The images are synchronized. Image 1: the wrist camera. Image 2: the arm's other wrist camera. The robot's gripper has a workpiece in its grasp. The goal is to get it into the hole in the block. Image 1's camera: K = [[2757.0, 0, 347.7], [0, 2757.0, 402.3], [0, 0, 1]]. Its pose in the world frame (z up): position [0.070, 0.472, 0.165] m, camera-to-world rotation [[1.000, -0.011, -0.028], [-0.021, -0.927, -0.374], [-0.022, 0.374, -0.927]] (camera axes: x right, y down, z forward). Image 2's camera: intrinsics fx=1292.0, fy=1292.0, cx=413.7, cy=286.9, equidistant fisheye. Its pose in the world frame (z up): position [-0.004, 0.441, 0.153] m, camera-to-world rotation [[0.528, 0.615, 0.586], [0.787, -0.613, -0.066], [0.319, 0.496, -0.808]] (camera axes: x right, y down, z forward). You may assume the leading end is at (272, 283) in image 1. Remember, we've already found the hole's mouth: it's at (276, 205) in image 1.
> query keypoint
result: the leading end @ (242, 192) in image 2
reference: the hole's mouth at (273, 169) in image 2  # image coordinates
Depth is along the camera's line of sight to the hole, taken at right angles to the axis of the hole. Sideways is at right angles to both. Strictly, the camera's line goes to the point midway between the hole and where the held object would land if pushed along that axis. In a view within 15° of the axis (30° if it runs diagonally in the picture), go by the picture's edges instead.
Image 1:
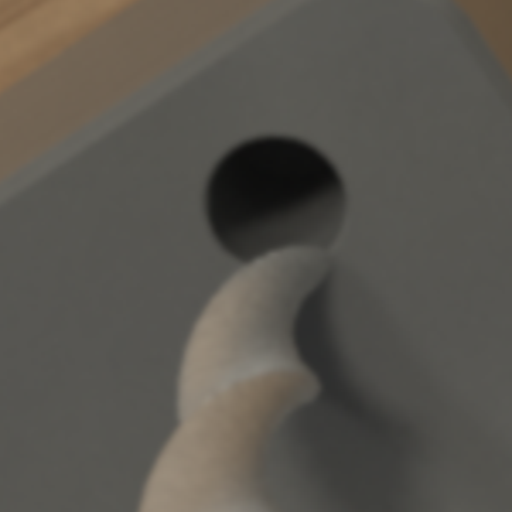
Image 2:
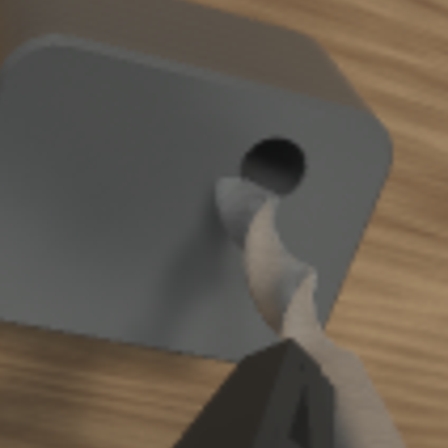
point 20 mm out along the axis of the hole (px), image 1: (255, 340)
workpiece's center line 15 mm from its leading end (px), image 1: (248, 389)
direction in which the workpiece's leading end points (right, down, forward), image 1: [0.05, -0.38, 0.92]
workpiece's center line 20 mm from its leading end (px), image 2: (280, 278)
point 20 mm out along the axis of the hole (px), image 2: (320, 255)
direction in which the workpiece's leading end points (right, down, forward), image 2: [-0.30, -0.48, 0.82]
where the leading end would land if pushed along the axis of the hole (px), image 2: (242, 191)
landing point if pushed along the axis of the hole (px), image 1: (272, 281)
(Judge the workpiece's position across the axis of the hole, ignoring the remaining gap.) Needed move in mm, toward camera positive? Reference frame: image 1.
4 mm
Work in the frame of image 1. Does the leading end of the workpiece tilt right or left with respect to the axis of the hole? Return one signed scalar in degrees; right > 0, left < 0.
2
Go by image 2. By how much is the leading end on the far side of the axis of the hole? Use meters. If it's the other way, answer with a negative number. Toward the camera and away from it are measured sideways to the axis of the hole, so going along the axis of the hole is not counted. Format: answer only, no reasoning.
0.001
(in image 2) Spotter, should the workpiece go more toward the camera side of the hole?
Yes
